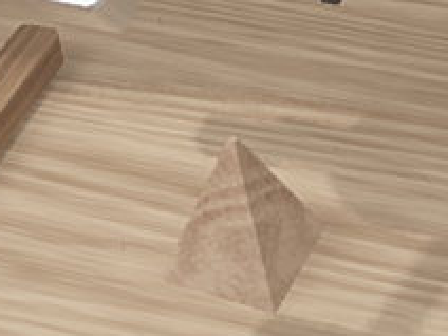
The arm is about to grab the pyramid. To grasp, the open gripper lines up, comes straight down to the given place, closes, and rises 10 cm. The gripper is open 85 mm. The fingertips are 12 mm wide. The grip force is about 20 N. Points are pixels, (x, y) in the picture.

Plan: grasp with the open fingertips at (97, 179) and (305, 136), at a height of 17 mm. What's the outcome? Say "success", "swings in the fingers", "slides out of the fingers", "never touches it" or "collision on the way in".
never touches it
